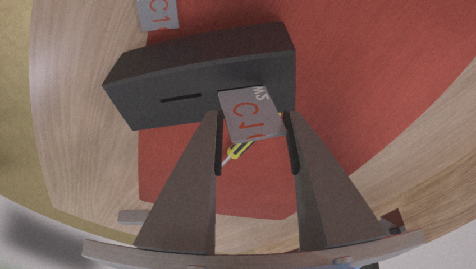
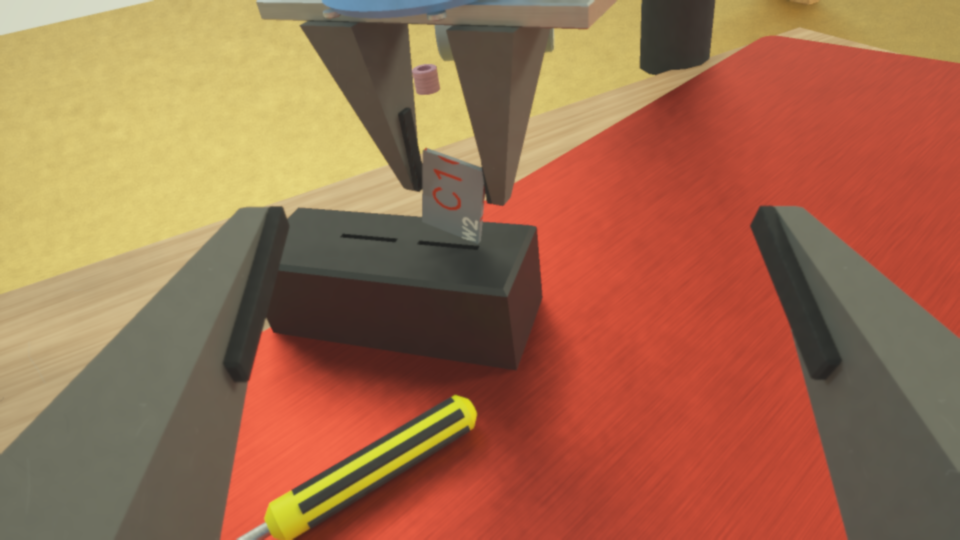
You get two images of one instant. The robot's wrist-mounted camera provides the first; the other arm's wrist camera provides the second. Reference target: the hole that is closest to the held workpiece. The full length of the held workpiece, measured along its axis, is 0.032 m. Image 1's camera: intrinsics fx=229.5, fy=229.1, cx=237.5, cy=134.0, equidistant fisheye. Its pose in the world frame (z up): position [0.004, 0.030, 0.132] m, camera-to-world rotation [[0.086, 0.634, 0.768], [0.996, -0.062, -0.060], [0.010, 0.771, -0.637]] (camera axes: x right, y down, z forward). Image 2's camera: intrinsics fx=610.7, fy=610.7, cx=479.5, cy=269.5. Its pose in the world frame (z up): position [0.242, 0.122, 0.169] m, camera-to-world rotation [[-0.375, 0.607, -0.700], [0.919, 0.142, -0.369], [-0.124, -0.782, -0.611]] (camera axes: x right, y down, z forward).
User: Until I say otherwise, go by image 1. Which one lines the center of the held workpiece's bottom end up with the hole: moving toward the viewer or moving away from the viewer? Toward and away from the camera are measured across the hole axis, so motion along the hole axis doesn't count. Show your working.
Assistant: Image 1: leading end at [241, 89], hole at [240, 89]
Image 2: leading end at [451, 231], hole at [447, 245]
Let g be the gap along the axis, d the offset away from image 1's camera, and s the offset to the right in image 1
s ≈ 0.6 mm
In image 1 it looks 0.4 mm out along the axis: 0.63 g + 0.78 d = 0.4
In image 2 it looks 4.7 mm out along the axis: 0.82 g - 0.47 d - 0.32 s = 4.7
Solving: g = 4.3 mm, d = -2.9 mm
=> Away
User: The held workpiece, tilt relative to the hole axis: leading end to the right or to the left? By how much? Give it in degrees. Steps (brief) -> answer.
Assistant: Leading end at [241, 89]
30 mm back along its center line: [258, 134]
If it were straight, that would be at [243, 136]
The difference has a component of 15.8 px to the right
At about 2.42 px/mm, that's 15.8 / 2.42 = 6.5 mm
Its tail end leans asin(6.5 / 30) = 13° that way, so its leading end points to the left
=> Left, 13 degrees
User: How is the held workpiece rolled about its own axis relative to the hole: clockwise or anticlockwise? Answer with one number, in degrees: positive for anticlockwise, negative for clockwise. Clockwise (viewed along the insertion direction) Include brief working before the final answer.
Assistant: Across its leading end, its midline runs from [218, 93] to [264, 86]
Matched to the hole, that would run from [218, 96] to [264, 83]
So it's rolled about 10° clockwise
=> -10
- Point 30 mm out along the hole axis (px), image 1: [241, 132]
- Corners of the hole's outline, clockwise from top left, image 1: [216, 90], [263, 84], [264, 88], [218, 94]
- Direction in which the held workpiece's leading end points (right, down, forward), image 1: [-0.23, -0.75, 0.62]
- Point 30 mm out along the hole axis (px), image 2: [434, 175]
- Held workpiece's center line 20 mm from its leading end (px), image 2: [453, 188]
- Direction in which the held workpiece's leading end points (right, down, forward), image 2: [-0.07, 0.72, 0.69]
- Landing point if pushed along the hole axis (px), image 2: [452, 240]
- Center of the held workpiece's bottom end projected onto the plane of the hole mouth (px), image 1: [241, 84]
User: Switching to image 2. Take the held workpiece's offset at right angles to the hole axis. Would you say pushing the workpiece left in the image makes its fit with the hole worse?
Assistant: No
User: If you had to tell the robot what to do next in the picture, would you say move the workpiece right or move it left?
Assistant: I'd say move it left.
